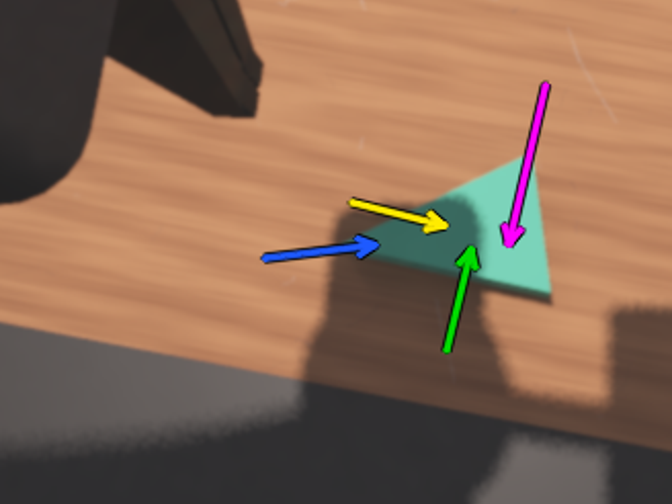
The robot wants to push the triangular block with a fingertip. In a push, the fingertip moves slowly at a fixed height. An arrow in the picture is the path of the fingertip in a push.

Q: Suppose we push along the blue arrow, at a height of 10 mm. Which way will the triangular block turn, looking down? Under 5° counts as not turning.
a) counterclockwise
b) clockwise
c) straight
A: c

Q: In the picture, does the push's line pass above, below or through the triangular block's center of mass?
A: Through it

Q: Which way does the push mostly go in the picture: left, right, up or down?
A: right

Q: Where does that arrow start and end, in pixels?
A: From (265, 258) to (374, 245)
